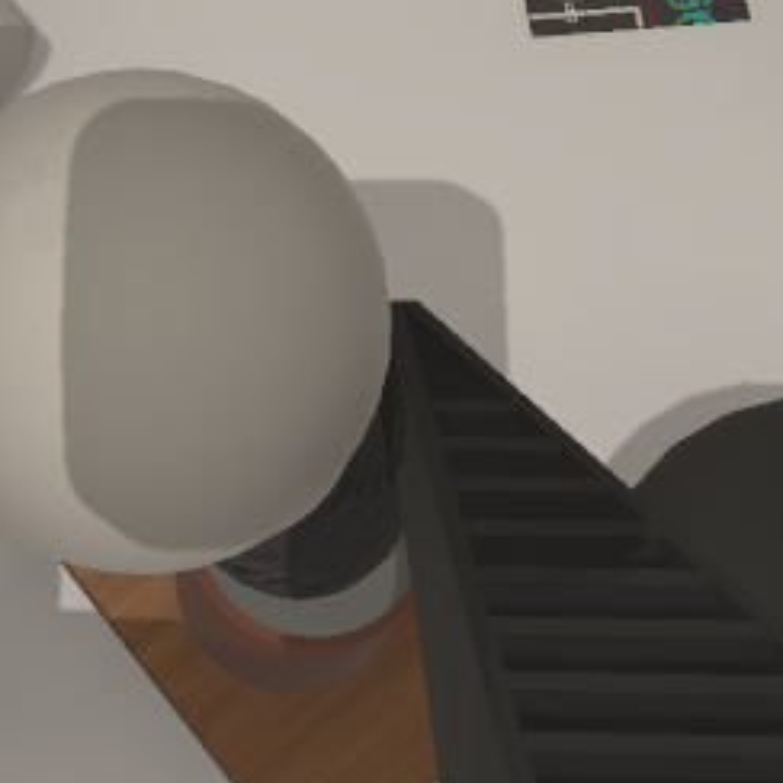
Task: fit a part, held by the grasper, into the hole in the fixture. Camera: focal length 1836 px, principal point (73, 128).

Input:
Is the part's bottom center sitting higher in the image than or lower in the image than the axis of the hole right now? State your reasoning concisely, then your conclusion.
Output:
Bottom at (305, 492), hole at (310, 518)
Gap along the axis ≈ 5.3 mm
Pushed straight in, it lands at (301, 502)
Its miss has a component of 16.3 px up in the image
Scale that way ≈ 8.52 px/mm
Offset = 16.3 / 8.52 = 1.9 mm
So: higher
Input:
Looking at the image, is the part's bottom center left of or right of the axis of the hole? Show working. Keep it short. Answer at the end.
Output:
Bottom at (305, 492), hole at (310, 518)
Gap along the axis ≈ 5.3 mm
Pushed straight in, it lands at (301, 502)
Its miss has a component of 8.3 px left
Scale that way ≈ 8.55 px/mm
Offset = 8.3 / 8.55 = 1.0 mm
So: left
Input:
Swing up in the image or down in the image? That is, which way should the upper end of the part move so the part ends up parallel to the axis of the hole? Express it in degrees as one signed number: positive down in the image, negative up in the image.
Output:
+5
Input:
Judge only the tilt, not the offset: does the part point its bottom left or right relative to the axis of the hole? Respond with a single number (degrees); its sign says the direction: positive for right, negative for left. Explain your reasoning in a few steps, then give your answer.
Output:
Bottom at (305, 492)
50 mm back along its center line: (155, 336)
If it were straight, that would be at (353, 367)
The difference has a component of 194.0 px left
At about 10.95 px/mm, that's 194.0 / 10.95 = 17.7 mm
Its upper end leans asin(17.7 / 50) = 21° that way, so its bottom points right
So: +21
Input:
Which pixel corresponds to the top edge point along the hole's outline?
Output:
(304, 406)
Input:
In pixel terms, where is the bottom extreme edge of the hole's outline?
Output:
(316, 636)
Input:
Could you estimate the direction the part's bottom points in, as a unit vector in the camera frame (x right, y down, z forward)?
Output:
[0.38, 0.45, 0.81]
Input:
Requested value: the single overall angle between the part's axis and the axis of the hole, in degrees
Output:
21°
